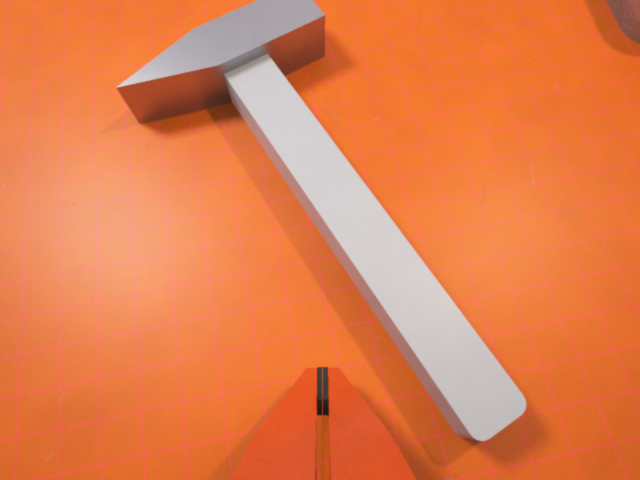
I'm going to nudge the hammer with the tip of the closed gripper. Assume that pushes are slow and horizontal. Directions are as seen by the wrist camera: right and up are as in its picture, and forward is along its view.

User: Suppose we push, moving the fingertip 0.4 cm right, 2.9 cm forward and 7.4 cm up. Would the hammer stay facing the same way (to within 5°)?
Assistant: No

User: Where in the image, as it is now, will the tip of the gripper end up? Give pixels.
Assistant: (331, 199)

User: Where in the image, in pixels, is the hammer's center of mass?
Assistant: (252, 69)
